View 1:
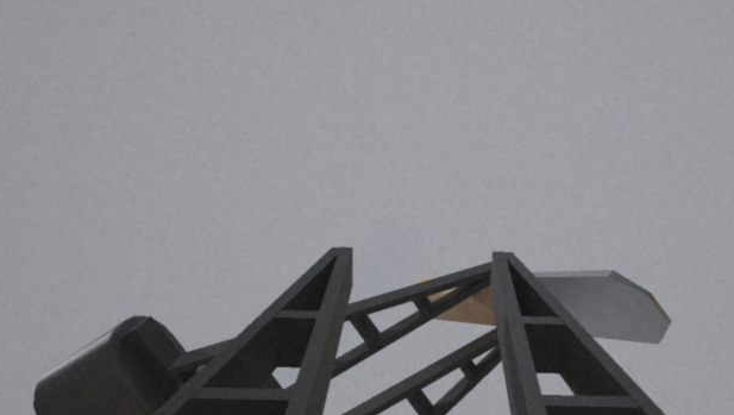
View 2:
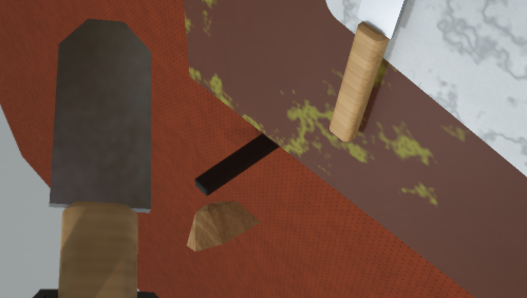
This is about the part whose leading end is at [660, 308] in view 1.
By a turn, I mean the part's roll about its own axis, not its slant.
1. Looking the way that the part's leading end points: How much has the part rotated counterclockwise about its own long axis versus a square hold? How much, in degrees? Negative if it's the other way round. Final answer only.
-4
